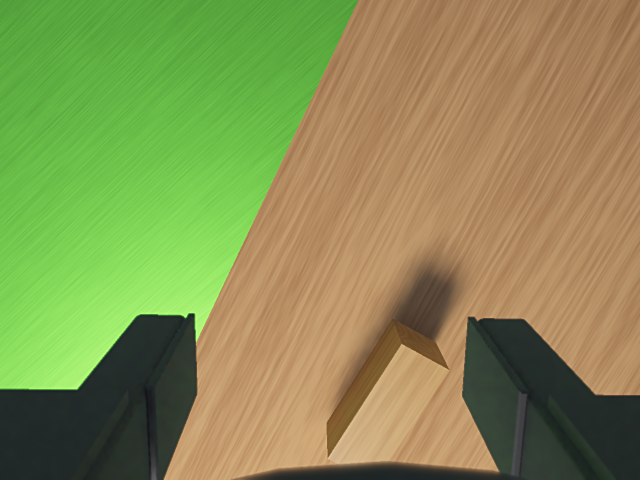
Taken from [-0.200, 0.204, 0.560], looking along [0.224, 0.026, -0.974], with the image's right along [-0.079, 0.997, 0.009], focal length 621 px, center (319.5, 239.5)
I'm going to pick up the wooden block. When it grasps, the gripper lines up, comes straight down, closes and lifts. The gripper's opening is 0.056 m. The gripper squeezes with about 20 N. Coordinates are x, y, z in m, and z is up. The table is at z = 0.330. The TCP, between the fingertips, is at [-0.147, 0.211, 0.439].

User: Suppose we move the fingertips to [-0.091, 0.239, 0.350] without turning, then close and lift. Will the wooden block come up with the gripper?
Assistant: Yes

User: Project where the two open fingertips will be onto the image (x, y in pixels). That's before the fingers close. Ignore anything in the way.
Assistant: [310, 404] and [461, 405]

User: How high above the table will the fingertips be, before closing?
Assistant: 0.020 m

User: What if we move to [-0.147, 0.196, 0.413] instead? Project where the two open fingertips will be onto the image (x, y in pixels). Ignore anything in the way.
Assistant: [153, 307] and [378, 310]

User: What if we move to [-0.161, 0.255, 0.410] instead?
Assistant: [394, 268] and [615, 271]

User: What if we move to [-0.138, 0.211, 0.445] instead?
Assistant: [190, 406] and [465, 409]

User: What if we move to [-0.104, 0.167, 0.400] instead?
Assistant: [62, 427] and [260, 429]

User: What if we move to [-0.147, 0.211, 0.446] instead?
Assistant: [190, 366] and [471, 369]

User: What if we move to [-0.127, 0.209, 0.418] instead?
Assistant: [200, 396] and [424, 398]
